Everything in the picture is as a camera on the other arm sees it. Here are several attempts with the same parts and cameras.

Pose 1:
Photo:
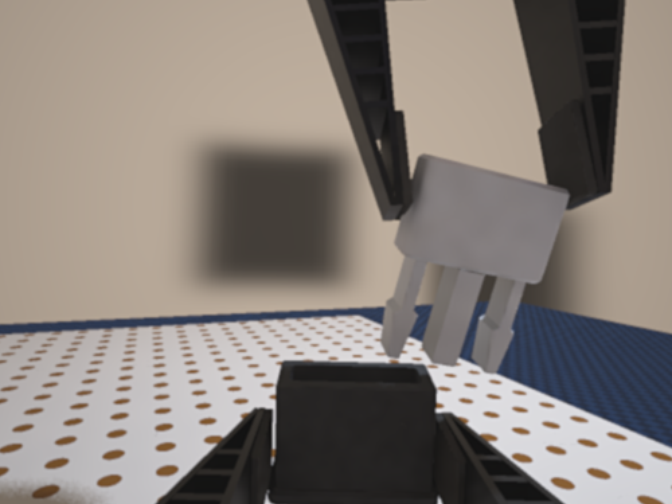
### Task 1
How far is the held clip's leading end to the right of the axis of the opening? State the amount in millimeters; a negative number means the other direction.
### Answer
20.3
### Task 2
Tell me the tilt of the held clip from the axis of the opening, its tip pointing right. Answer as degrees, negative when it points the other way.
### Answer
-13
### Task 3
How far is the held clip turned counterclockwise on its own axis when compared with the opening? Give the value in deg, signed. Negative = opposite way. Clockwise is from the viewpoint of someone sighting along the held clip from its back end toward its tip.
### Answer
9
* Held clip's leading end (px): [437, 357]
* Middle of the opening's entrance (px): [355, 373]
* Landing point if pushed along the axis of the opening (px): [436, 378]
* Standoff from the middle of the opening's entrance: 5.4 mm

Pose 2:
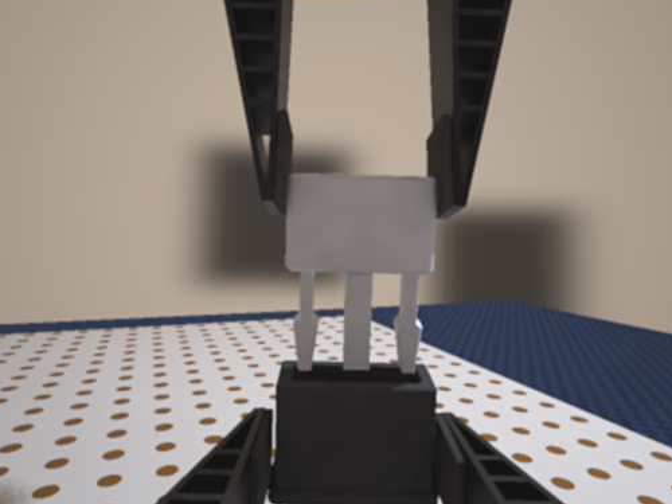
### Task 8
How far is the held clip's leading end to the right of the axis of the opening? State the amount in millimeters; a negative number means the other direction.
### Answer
0.0
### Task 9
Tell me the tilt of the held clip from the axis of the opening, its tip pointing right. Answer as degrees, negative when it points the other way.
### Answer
0
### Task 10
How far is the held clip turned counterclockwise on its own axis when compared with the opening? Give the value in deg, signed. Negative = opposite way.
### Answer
0
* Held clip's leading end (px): [355, 364]
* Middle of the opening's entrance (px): [355, 373]
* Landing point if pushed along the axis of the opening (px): [355, 373]
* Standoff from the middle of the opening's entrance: 2.4 mm

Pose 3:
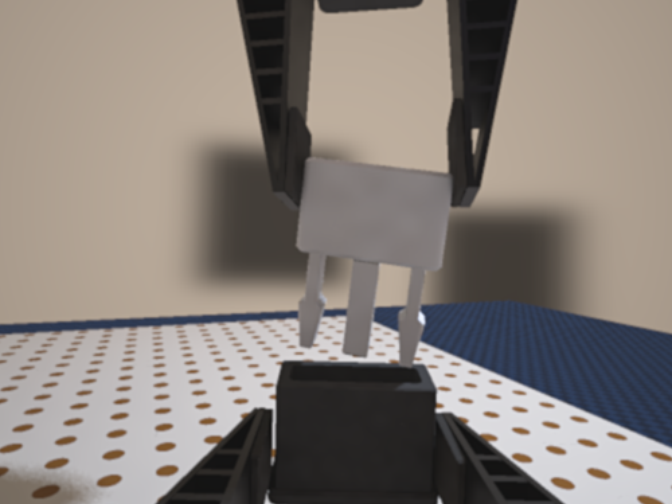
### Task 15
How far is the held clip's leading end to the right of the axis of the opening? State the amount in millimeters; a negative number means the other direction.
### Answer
0.0
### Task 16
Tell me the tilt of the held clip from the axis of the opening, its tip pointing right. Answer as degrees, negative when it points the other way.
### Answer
-5
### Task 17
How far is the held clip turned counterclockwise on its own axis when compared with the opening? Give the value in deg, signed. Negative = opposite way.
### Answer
-10
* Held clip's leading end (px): [356, 350]
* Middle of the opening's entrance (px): [355, 373]
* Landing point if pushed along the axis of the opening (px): [355, 369]
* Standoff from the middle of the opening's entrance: 5.2 mm

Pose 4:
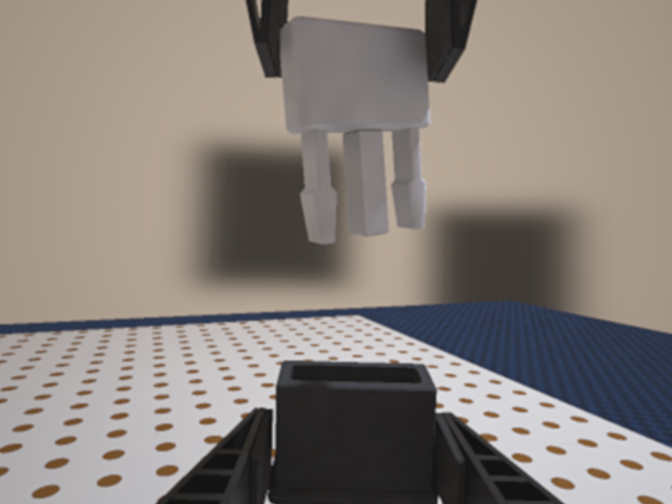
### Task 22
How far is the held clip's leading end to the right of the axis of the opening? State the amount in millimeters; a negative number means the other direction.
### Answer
2.2
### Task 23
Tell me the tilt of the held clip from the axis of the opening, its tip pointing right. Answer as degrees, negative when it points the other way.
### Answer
6
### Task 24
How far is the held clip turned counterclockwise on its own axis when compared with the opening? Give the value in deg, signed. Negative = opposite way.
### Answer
28
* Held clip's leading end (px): [368, 234]
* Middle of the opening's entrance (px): [355, 373]
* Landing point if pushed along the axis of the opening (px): [363, 379]
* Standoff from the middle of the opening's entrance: 36.4 mm

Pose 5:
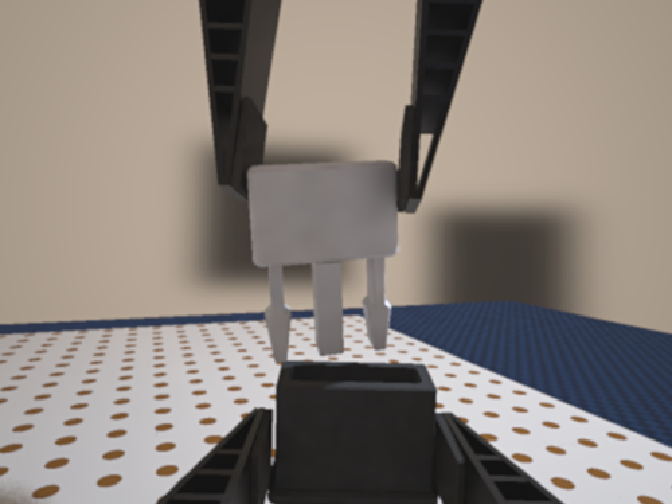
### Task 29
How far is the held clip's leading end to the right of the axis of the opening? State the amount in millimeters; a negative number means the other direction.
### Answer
-6.8
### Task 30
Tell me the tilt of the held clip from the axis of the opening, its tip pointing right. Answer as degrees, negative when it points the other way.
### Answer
3
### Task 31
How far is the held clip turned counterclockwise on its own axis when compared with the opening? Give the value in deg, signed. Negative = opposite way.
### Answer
9
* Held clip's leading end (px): [329, 348]
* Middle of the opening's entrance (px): [355, 373]
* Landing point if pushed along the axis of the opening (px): [328, 367]
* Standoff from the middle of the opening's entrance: 5.1 mm

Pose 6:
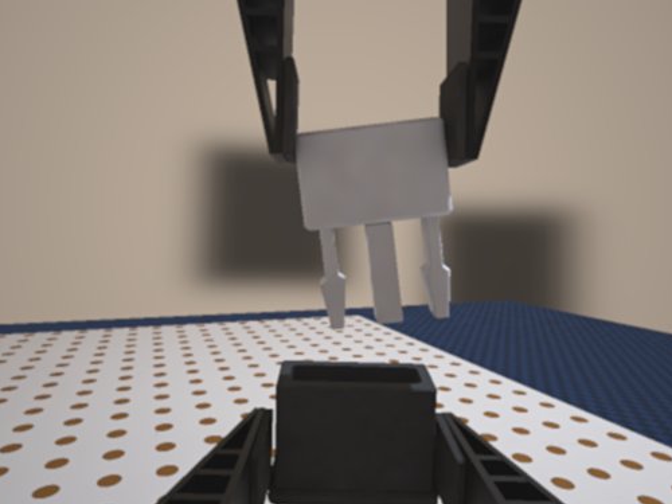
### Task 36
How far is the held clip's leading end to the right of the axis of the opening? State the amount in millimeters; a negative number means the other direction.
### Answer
7.9
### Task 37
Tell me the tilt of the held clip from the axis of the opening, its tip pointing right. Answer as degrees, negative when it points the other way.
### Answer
8
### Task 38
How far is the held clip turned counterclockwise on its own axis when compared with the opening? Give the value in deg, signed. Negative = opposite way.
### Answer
-1
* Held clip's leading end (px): [388, 318]
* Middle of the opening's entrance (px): [355, 373]
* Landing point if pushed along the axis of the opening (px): [386, 375]
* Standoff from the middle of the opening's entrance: 14.7 mm
